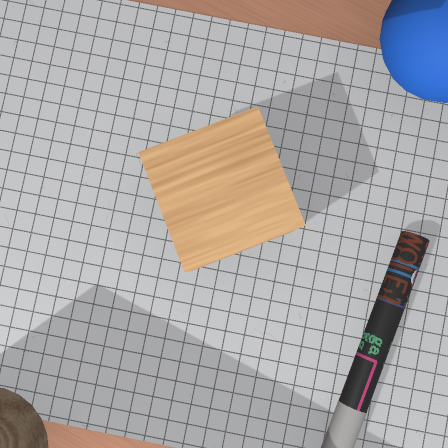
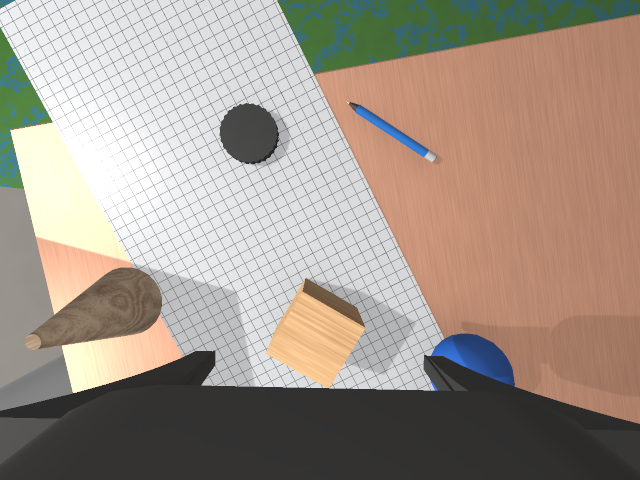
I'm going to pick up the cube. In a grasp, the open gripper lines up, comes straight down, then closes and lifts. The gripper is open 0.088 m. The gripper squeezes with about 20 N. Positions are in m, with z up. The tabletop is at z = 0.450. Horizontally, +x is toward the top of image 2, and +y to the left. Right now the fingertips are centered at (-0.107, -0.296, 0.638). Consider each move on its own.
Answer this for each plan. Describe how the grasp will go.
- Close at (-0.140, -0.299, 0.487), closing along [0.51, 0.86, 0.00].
It's held firmly, and lifts cleanly.
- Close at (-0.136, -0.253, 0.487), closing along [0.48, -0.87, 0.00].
A finger hits the cube on the way in.
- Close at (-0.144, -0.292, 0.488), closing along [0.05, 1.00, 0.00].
It's held firmly, and lifts cleanly.
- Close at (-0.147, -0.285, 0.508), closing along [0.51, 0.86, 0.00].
It's held firmly, and lifts cleanly.
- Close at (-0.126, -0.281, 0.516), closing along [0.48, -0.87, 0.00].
The fingers miss it, and close on air.
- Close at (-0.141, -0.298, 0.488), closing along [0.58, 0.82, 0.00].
It's held firmly, and lifts cleanly.
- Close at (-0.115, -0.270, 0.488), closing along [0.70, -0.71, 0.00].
It slips out as the fingers close.
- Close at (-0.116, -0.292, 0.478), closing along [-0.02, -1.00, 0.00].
It slips out as the fingers close.
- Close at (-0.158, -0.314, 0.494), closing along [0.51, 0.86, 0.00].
A finger hits the cube on the way in.
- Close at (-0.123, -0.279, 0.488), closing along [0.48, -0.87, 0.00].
It slips out as the fingers close.
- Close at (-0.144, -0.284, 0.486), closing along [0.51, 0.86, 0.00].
It's held firmly, and lifts cleanly.
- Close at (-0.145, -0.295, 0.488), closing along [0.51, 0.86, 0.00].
It's held firmly, and lifts cleanly.
